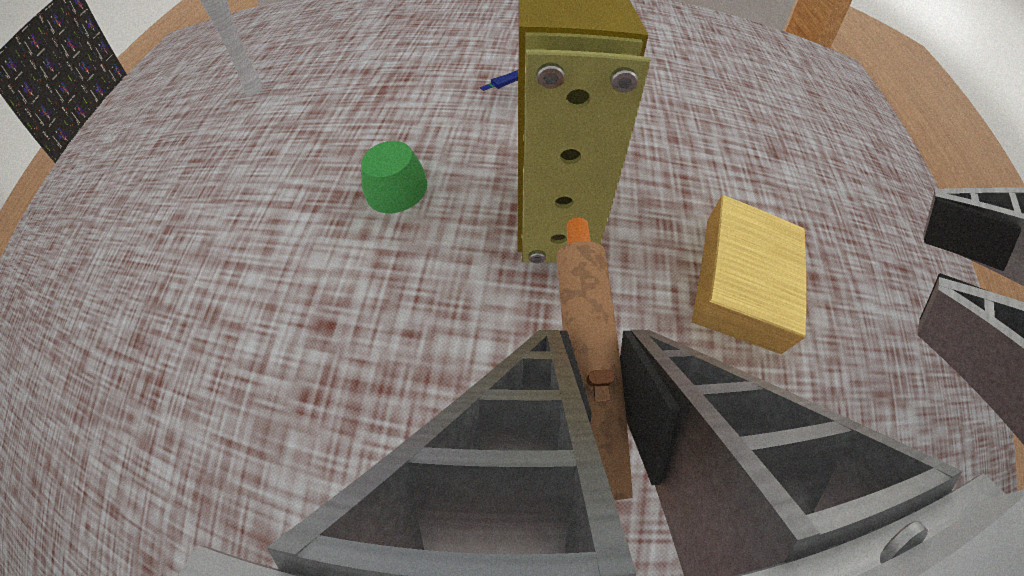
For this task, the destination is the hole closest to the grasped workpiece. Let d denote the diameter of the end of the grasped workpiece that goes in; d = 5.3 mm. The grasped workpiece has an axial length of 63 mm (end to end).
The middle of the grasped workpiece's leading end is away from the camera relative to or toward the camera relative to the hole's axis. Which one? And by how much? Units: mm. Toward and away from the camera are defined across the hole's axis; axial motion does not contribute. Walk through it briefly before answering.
Leading end at (576, 223), hole at (570, 156)
Gap along the axis ≈ 20.8 mm
Pushed straight in, it lands at (570, 163)
Its miss has a component of 6.6 px away from the camera
Scale that way ≈ 2.61 px/mm
Offset = 6.6 / 2.61 = 2.5 mm
So: 2.5 mm away

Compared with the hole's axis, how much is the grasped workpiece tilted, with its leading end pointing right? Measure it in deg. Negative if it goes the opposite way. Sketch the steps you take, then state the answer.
Leading end at (576, 223)
50 mm back along its center line: (599, 436)
If it were straight, that would be at (591, 436)
The difference has a component of 7.7 px right
At about 5.16 px/mm, that's 7.7 / 5.16 = 1.5 mm
Its rear end leans asin(1.5 / 50) = 2° that way, so its leading end points left
So: -2
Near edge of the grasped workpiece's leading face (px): (576, 217)
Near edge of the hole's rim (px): (569, 149)
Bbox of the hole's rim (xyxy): [559, 149, 581, 164]
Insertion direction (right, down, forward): [0.01, -0.88, 0.47]
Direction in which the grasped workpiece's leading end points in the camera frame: [-0.02, -0.89, 0.46]
